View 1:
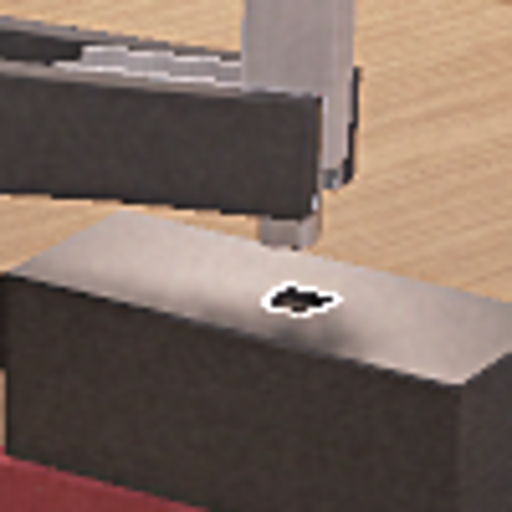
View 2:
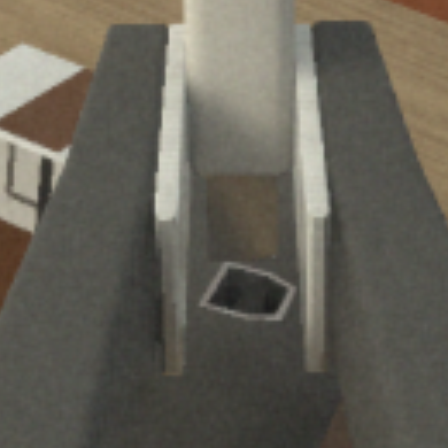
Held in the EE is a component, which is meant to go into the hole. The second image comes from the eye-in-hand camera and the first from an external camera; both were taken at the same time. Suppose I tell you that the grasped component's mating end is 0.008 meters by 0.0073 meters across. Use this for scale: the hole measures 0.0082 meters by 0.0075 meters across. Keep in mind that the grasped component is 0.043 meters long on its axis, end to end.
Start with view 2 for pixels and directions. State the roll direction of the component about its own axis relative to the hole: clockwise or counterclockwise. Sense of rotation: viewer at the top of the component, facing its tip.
counterclockwise

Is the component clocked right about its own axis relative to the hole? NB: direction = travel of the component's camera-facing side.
yes
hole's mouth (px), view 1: (298, 300)

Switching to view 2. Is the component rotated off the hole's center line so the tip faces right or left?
right
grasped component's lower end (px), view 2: (242, 243)
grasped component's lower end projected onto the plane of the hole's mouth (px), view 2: (233, 303)
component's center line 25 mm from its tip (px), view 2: (240, 32)
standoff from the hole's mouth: 8 mm
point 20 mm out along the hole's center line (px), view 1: (298, 168)

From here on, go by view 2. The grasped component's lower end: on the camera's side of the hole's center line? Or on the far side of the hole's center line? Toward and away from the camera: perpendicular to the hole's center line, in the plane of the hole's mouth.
camera's side
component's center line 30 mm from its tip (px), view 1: (298, 35)
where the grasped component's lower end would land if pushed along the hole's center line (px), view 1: (286, 294)

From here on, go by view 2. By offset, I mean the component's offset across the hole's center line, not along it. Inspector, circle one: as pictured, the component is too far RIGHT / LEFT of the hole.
Left
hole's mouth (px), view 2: (250, 293)
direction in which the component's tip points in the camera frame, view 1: [-0.08, 0.97, 0.22]
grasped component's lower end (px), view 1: (286, 242)
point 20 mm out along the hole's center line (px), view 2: (274, 138)
